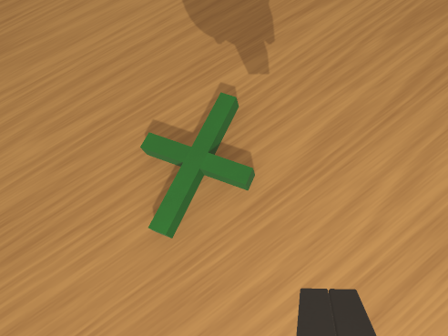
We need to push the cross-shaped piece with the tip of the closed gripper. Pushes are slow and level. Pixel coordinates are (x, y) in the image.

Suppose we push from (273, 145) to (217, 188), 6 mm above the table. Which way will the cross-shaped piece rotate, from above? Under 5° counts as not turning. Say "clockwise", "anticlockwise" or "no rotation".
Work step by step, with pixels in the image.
In the image, it goes mostly left.
The center of mass is at (197, 161).
The push's line passes below the center of mass.
Pushing left, below the center of mass, turns it clockwise.
Answer: clockwise
